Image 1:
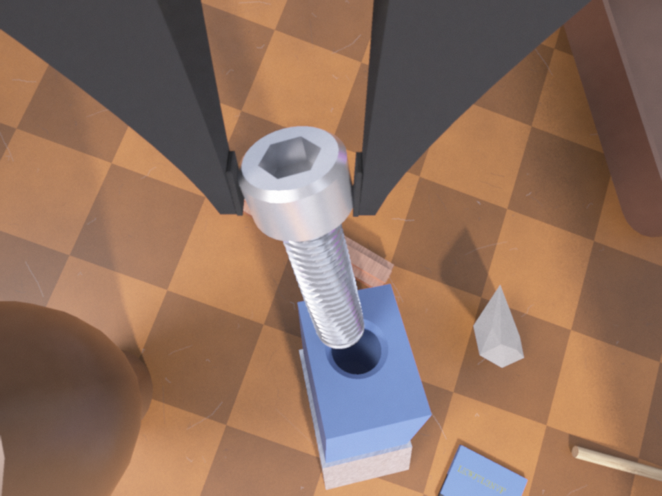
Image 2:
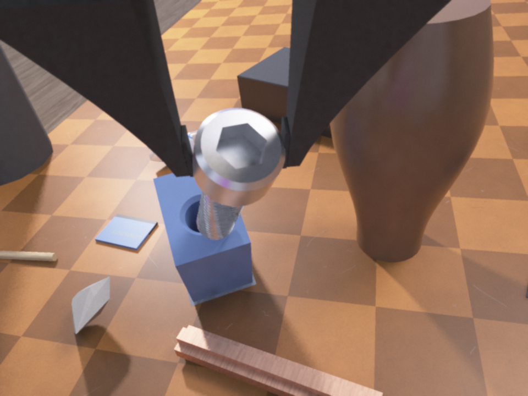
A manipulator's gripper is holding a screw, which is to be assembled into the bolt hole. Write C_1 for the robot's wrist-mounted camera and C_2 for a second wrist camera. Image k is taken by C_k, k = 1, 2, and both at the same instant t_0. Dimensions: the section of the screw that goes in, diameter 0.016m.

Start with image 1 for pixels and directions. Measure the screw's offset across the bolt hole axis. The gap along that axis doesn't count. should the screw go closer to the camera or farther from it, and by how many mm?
closer to the camera, 5 mm
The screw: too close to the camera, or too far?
Too far
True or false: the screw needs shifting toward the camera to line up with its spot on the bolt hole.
True
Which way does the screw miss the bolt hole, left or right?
left
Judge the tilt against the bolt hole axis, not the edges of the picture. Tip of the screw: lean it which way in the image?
Left
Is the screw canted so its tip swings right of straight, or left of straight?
Right
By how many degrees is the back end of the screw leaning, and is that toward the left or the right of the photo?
12°, toward the left.
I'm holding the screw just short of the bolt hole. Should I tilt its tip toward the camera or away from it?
Away from the camera.
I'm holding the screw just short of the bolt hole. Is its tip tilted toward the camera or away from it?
Toward the camera.
